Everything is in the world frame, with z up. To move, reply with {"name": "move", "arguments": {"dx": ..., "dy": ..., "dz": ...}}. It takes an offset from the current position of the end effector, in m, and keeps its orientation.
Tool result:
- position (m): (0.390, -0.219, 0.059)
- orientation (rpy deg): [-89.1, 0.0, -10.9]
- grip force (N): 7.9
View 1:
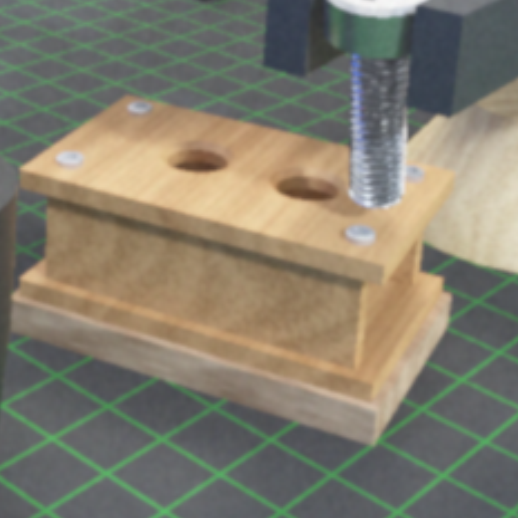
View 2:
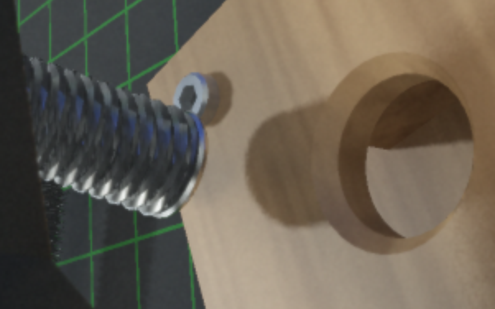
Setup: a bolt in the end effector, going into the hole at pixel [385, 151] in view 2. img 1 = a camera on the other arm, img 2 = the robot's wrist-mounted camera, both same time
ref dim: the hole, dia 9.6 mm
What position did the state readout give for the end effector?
(0.390, -0.219, 0.059)
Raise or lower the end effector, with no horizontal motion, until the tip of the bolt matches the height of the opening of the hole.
{"name": "move", "arguments": {"dx": 0.000, "dy": 0.000, "dz": -0.004}}
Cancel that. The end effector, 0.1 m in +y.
{"name": "move", "arguments": {"dx": 0.000, "dy": 0.100, "dz": 0.000}}
